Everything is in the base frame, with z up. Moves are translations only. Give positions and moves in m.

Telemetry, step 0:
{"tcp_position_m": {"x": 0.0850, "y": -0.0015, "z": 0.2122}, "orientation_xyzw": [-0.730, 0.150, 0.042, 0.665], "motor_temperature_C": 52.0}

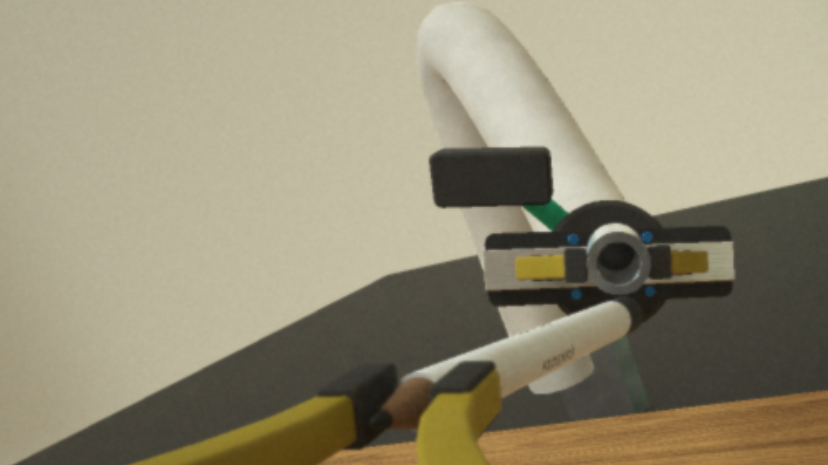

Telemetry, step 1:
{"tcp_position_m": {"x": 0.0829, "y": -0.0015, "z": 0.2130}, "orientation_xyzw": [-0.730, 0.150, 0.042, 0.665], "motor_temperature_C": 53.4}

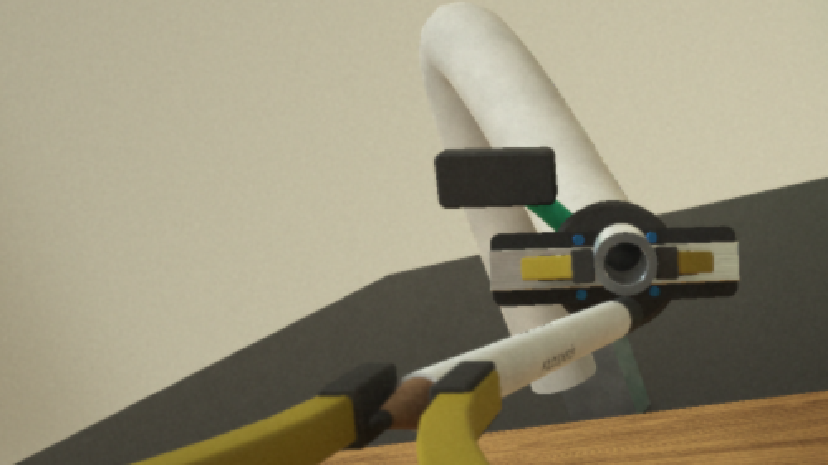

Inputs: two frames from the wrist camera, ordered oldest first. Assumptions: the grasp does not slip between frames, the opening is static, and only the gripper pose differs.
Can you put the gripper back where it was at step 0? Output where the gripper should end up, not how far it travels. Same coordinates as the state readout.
{"x": 0.0850, "y": -0.0015, "z": 0.2122}

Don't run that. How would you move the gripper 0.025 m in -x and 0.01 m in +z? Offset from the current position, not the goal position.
{"x": -0.0250, "y": 0.0000, "z": 0.0100}
